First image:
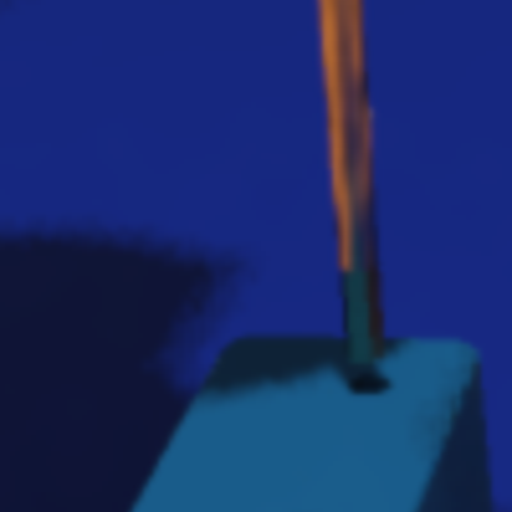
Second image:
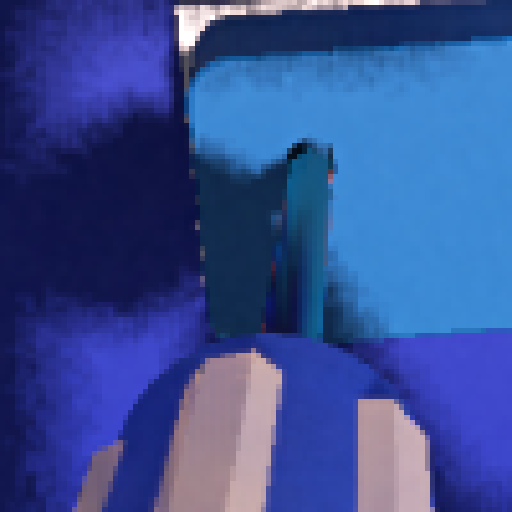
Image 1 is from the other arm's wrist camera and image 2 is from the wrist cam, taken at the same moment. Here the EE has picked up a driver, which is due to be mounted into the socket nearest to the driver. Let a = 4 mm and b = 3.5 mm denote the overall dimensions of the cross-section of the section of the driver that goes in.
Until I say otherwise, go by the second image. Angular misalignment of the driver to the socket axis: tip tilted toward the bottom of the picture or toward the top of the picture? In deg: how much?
Down, 1°
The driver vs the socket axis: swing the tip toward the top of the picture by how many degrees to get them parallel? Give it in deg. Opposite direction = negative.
1
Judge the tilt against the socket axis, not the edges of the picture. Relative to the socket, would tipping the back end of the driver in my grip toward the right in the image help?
Yes
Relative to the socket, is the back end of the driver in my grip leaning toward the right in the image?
No
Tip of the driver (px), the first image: [366, 357]
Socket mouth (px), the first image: [369, 384]
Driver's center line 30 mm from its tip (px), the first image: [345, 62]
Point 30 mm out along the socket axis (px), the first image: [336, 97]
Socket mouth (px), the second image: [310, 162]
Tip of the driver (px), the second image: [311, 170]
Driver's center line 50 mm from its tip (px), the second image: [293, 315]
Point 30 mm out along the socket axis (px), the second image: [320, 248]
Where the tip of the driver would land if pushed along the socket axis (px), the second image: [310, 163]
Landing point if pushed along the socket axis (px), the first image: [369, 384]
